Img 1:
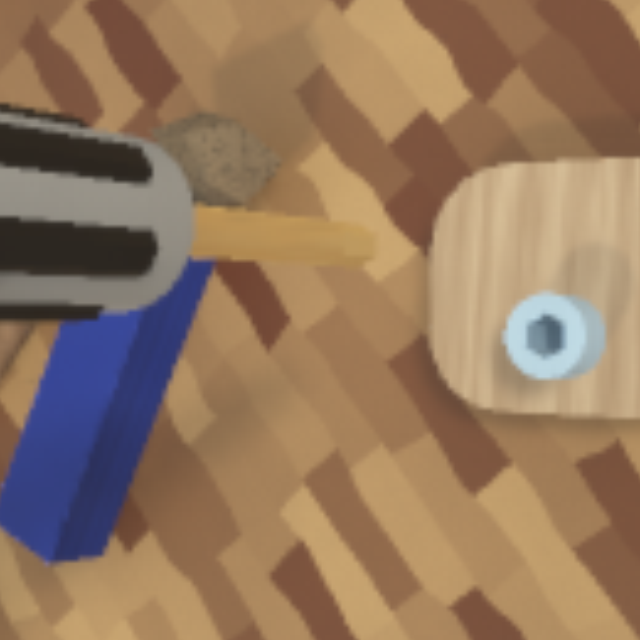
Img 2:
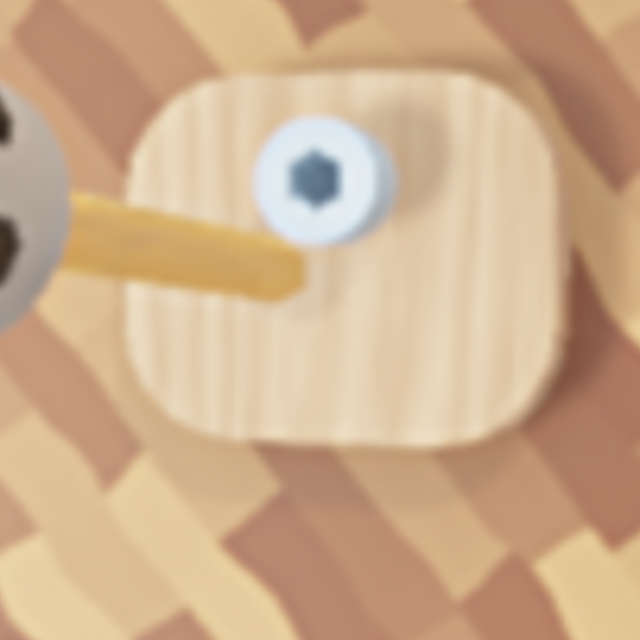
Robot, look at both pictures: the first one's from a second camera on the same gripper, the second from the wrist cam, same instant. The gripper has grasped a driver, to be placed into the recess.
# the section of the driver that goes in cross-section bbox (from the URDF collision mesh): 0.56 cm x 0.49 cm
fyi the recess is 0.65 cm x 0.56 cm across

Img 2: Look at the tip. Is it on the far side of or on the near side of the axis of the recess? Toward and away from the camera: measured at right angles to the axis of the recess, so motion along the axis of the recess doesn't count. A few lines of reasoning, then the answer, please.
Img 2: tip at [281, 271], recess at [315, 179]
Img 1: tip at [359, 246], recess at [544, 336]
Let g be the gap along the axis, d the offset away from img 2's camera, and s the offset downward in img 2
s ≈ 8.7 mm
In img 2 it looks 0.8 mm out along the axis: 0.31 g + 0.95 d - 0.06 s = 0.8
In img 1 it looks 23.7 mm out along the axis: 0.4 g - 0.9 d - 0.15 s = 23.7
Solving: g = 37.9 mm, d = -11.0 mm
Answer: near side

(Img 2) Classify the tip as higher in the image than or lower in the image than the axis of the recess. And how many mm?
8.7 mm lower

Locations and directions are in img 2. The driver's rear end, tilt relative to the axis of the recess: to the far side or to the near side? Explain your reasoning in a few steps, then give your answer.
If it were straight, the driver would be seen about 19° from end-on
It's seen about 23° from end-on
Its rear end leans 23 - 19 = 4° to the far side, so its tip points to the near side
Answer: far side

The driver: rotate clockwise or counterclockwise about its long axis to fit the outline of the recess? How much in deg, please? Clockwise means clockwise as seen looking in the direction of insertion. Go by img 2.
Unclear from this view: somewhere between 16° clockwise and 12° counterclockwise. I'd look again from closer, or from another side.

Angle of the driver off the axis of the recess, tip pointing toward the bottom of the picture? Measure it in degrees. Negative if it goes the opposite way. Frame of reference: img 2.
+1
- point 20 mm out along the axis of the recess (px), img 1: [483, 333]
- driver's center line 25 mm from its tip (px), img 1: [264, 237]
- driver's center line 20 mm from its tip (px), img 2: [178, 252]
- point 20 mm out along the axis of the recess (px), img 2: [248, 162]
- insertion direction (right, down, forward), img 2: [0.44, 0.00, 0.90]
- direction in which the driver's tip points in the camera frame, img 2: [0.50, 0.03, 0.86]
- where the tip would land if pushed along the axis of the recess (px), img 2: [403, 288]
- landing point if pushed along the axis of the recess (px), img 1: [488, 262]

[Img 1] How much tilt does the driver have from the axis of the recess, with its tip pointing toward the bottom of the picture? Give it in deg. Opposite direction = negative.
-1

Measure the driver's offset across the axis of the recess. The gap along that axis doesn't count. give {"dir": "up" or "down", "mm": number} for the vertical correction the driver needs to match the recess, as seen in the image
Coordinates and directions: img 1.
{"dir": "down", "mm": 9.9}

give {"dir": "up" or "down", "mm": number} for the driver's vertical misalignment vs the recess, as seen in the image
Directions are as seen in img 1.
{"dir": "up", "mm": 9.9}
